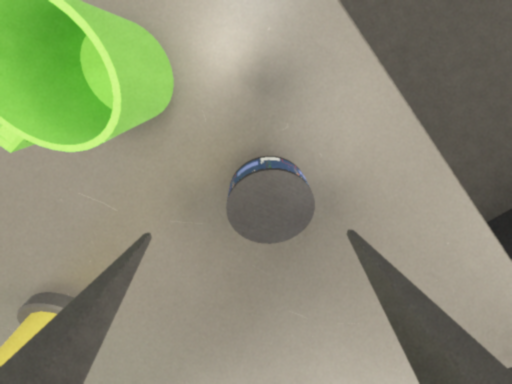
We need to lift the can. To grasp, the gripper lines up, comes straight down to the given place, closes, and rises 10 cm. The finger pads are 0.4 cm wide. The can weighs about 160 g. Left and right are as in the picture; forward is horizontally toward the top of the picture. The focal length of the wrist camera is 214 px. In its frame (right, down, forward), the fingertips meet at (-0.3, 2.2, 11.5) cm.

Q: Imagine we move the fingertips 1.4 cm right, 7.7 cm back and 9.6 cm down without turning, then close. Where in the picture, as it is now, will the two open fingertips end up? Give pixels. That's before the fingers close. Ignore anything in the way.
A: (215, 230) and (310, 229)

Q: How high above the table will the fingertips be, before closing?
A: 1.9 cm

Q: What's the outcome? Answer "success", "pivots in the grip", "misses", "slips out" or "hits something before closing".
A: slips out

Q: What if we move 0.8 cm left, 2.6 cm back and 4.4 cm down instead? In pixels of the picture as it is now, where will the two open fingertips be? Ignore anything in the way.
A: (171, 222) and (307, 220)

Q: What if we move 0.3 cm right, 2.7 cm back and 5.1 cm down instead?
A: (188, 218) and (318, 216)

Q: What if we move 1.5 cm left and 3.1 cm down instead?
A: (146, 203) and (306, 201)

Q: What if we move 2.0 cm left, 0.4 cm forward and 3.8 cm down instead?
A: (142, 193) and (297, 191)
